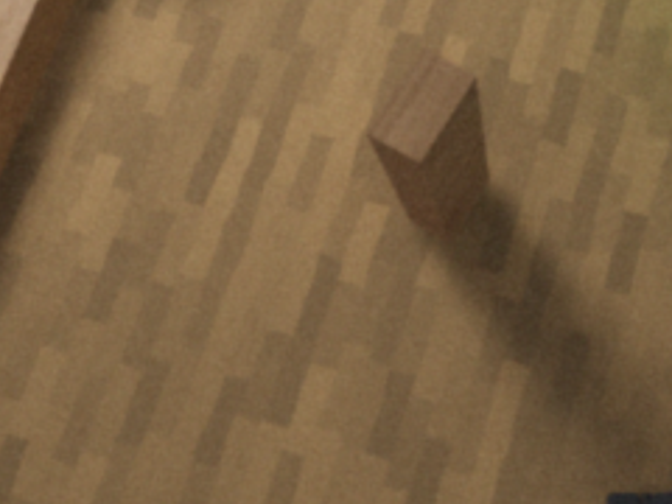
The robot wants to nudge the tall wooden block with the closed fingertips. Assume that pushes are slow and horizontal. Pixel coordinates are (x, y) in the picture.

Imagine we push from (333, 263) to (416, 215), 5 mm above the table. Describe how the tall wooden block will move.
It slides along with almost no turn.
